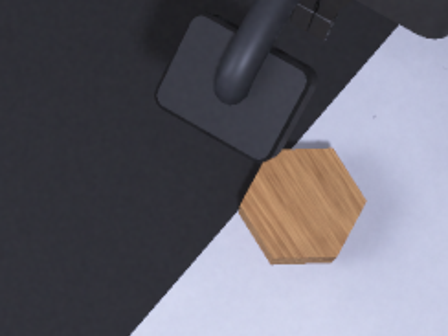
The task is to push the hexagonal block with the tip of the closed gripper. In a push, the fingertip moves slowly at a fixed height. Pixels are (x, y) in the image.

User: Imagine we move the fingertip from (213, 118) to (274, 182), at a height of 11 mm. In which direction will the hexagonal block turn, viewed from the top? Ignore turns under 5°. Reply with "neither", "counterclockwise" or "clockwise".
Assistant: neither
